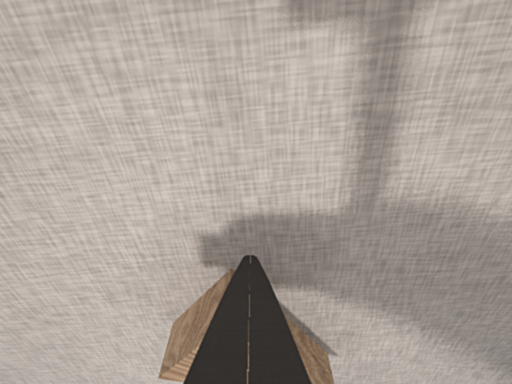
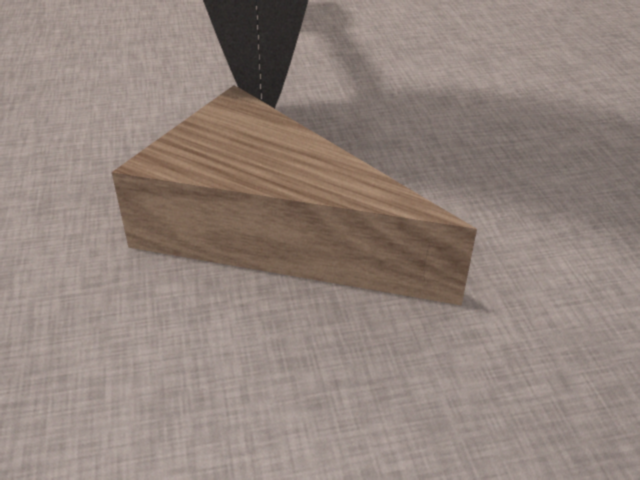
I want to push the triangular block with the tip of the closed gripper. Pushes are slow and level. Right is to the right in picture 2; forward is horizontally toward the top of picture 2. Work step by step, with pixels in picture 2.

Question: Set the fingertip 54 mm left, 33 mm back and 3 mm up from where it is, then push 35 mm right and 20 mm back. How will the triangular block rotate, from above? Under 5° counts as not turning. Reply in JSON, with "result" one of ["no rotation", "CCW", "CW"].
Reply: Center of mass: [267, 194]
Path: [124, 155] to [204, 186]
Looking along the push, its line passes 1 mm right of the center of mass.
That leaves almost no lever to turn it.
Answer: {"result": "no rotation"}
